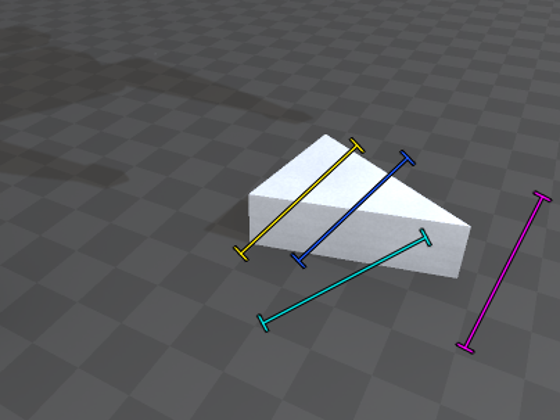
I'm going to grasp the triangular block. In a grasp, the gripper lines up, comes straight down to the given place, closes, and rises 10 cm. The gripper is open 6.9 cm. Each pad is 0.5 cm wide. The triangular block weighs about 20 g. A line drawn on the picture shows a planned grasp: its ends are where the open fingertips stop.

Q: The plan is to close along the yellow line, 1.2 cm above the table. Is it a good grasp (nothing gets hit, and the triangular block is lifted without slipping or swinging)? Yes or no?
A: Yes
